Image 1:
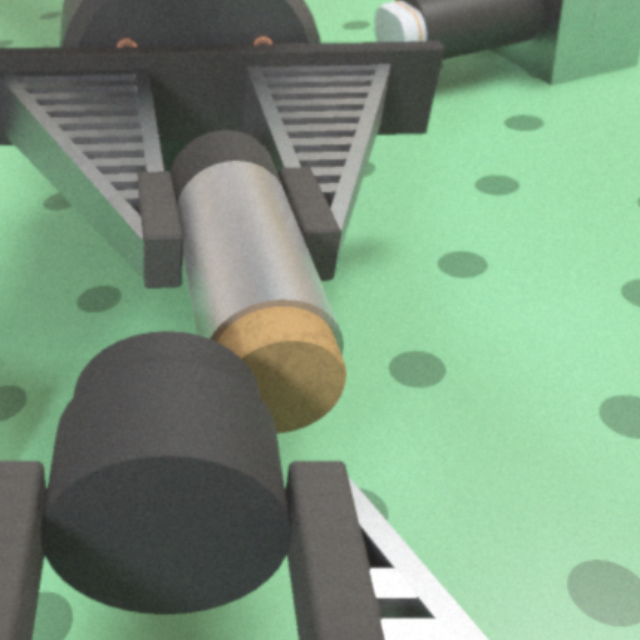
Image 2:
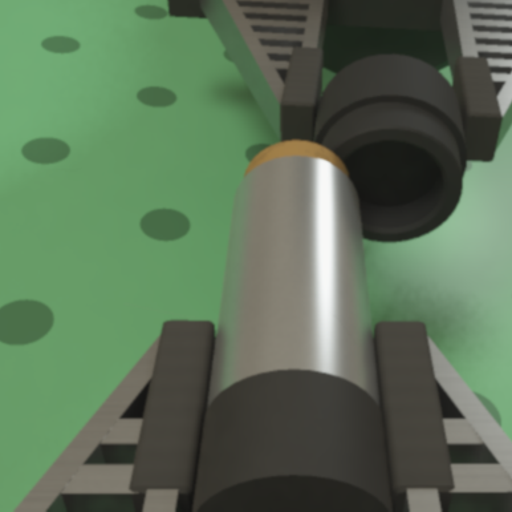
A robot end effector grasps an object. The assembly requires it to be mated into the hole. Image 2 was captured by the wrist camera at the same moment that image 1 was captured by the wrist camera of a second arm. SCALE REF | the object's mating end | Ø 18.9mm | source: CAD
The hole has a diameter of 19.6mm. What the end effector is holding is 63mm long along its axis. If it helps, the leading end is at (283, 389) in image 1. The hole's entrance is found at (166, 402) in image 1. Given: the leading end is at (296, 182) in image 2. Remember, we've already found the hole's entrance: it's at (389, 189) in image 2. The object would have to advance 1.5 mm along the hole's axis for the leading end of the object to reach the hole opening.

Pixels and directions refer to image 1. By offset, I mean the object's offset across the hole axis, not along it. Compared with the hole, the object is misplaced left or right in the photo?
Right

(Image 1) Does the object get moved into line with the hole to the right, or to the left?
left

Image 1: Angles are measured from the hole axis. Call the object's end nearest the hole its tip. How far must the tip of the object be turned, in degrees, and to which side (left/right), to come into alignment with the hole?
4.8 degrees, left

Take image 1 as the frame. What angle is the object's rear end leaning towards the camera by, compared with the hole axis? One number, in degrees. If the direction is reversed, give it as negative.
1.3

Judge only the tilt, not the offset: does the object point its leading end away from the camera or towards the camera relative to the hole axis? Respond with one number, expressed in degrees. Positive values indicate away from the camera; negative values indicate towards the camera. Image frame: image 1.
1.3
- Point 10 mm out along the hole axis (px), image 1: (167, 357)
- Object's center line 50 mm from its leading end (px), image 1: (231, 212)
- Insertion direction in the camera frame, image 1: [0.02, 0.60, -0.80]
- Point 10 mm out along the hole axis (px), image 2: (389, 224)
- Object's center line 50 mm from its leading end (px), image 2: (293, 425)
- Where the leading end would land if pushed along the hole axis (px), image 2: (297, 177)
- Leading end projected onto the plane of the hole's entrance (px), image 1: (284, 396)

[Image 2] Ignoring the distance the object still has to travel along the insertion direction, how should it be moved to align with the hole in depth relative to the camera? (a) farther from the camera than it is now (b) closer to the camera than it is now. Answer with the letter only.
a

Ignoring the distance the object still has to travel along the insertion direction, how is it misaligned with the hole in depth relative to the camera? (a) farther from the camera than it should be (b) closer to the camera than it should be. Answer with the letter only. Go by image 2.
b
